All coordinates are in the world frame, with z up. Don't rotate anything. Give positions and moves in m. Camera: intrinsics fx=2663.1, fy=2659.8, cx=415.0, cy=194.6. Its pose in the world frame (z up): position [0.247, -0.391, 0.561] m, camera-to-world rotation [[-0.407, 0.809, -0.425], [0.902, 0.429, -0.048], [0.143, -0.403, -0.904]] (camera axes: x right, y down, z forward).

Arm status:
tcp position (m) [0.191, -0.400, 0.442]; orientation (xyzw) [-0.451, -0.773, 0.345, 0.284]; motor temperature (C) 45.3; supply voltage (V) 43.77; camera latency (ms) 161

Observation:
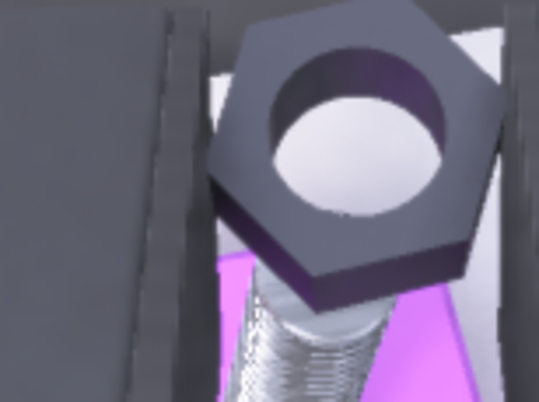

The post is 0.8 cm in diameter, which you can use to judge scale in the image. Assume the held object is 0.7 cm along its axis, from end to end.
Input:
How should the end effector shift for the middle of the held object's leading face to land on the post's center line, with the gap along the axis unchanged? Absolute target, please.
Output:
[0.191, -0.400, 0.442]
